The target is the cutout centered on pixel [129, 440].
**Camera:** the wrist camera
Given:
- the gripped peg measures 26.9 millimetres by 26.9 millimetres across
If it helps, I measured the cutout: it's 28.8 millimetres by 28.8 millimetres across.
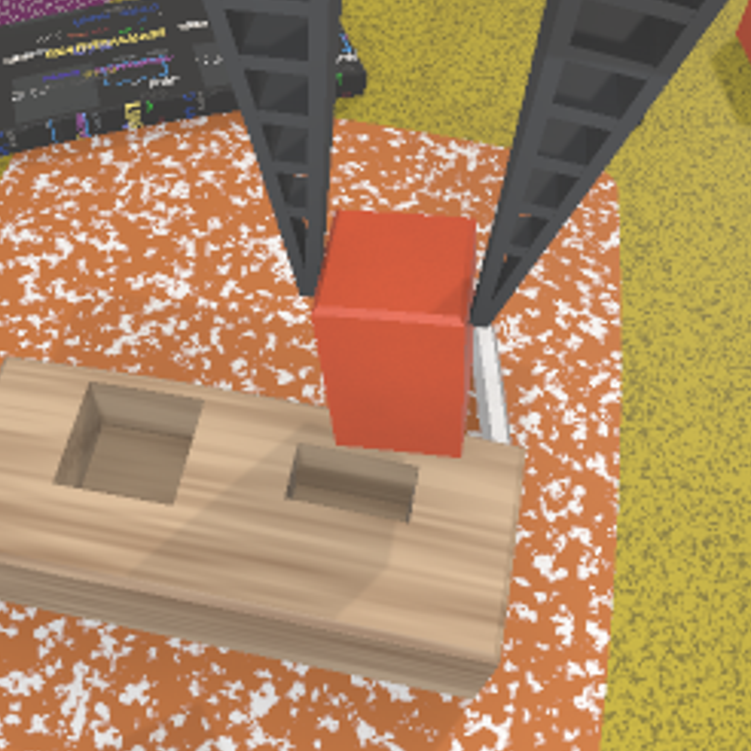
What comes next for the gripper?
Tilt the gripped peg's back end 9° right, pivoting on its lower end. Shift the gripped peg 62.4 mm left. Then guide it straight in.
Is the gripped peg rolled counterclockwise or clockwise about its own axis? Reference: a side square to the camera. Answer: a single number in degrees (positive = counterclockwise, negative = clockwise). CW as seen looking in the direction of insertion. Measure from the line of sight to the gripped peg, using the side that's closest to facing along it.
-10
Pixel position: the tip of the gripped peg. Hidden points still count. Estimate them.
(406, 402)
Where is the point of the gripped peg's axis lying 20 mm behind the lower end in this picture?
(402, 347)
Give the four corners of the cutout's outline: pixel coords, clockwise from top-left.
(89, 381), (205, 399), (173, 506), (52, 483)
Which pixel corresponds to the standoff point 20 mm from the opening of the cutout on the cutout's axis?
(116, 392)
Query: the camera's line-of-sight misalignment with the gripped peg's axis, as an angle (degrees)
34°
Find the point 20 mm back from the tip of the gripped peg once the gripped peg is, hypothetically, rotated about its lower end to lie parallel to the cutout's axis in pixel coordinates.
(418, 348)
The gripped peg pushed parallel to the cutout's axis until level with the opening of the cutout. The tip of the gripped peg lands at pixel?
(399, 433)
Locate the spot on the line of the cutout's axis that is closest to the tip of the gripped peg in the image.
(121, 410)
